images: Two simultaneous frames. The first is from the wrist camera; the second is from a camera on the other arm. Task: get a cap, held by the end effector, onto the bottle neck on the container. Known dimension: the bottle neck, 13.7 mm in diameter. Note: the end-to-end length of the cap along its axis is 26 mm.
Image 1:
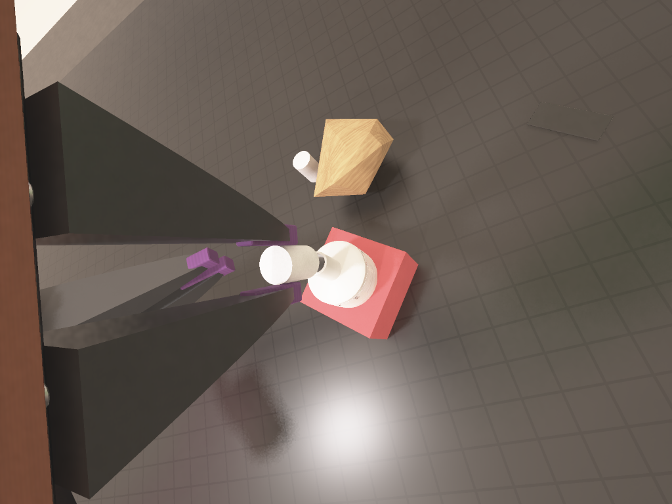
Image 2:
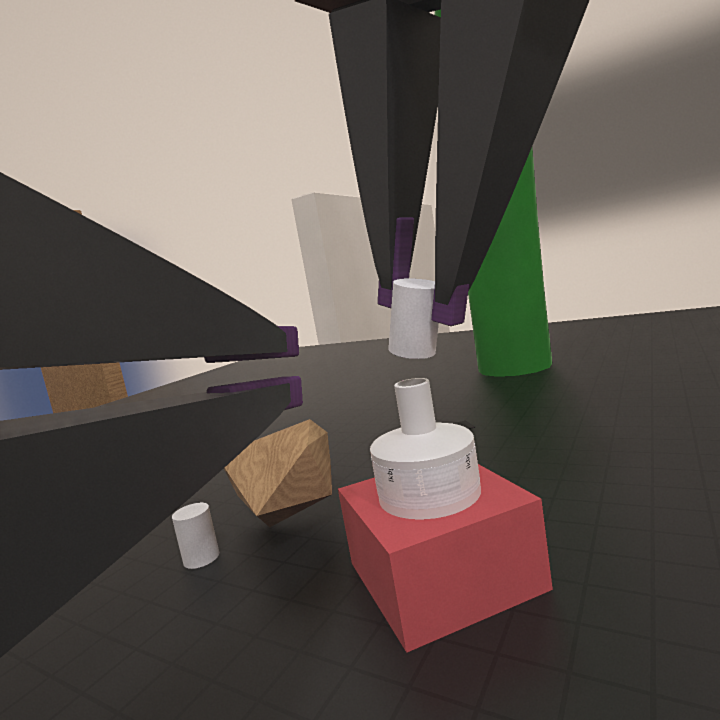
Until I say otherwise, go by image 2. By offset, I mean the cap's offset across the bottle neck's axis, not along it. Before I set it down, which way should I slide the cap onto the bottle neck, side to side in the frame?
Left

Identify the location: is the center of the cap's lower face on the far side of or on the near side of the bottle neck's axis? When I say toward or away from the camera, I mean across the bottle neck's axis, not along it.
near side

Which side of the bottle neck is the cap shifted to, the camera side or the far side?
The camera side, 1.6 mm.

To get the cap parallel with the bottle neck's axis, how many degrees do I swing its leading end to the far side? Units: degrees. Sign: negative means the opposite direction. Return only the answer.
-10

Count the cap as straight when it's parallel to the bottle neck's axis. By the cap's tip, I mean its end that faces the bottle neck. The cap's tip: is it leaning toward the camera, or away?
away

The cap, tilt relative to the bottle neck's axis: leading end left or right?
left

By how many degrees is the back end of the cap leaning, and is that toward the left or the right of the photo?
13°, toward the right.

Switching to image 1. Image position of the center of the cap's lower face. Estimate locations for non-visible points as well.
(304, 262)

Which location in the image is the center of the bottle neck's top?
(316, 262)

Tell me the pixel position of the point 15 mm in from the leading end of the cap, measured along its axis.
(288, 263)

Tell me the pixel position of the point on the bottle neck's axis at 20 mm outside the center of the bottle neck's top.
(296, 253)

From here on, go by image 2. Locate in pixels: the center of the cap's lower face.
(411, 351)

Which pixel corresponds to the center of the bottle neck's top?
(411, 382)

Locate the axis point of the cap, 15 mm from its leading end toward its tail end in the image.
(415, 313)

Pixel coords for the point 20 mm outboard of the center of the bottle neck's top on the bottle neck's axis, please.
(403, 331)

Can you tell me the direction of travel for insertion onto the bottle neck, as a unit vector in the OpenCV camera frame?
[0.17, 0.97, 0.15]

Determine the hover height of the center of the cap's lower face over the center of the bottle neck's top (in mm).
12.3

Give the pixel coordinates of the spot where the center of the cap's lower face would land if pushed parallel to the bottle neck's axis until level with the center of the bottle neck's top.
(416, 382)

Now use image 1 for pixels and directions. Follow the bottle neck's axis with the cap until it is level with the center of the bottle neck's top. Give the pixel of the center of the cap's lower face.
(316, 267)

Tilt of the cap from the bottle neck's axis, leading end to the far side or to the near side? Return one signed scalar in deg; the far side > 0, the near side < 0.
9

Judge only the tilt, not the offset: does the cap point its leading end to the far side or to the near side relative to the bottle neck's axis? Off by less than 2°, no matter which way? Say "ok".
far side
